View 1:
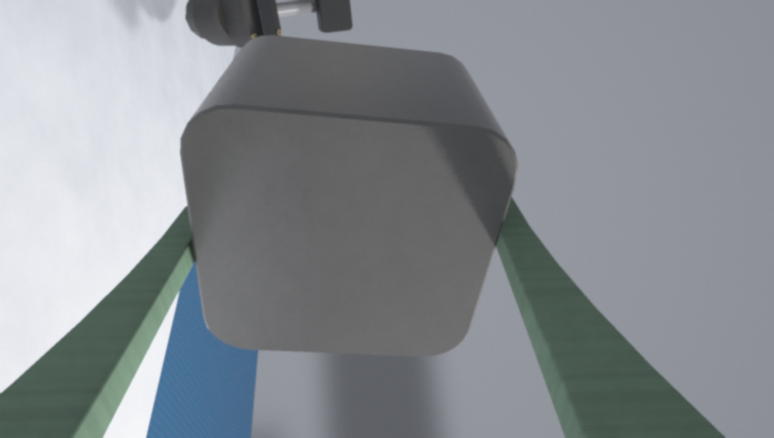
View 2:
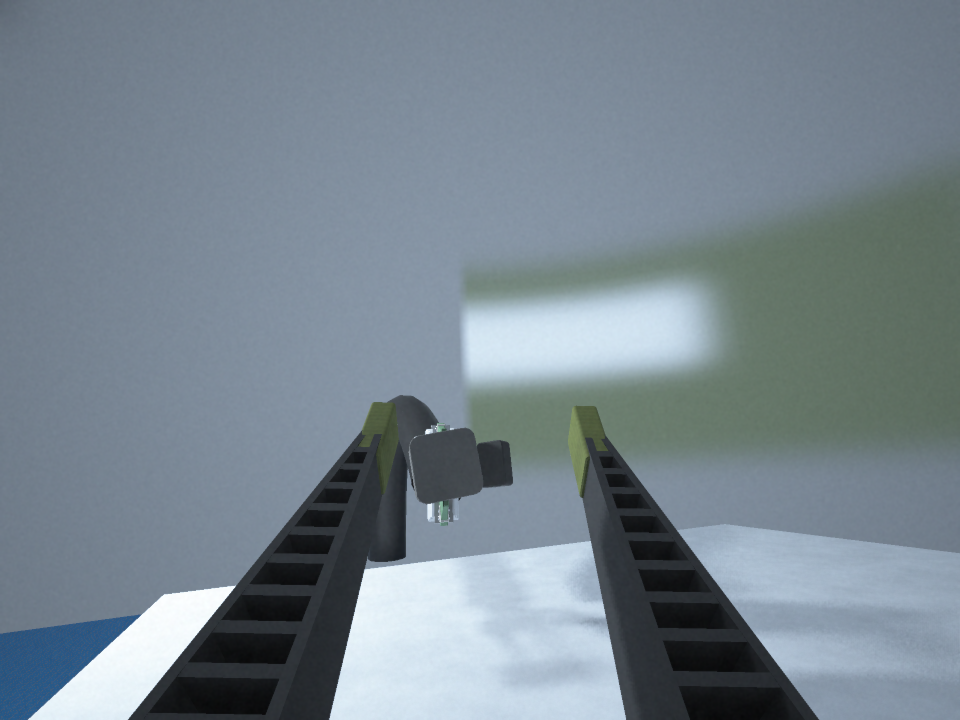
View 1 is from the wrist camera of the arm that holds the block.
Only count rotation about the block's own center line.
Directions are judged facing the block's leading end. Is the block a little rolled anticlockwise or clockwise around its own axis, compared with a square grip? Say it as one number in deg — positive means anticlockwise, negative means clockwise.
7.9
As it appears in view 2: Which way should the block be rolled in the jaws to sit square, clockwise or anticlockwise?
Clockwise
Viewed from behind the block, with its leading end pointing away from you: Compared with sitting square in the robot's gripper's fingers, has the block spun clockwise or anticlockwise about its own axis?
Clockwise
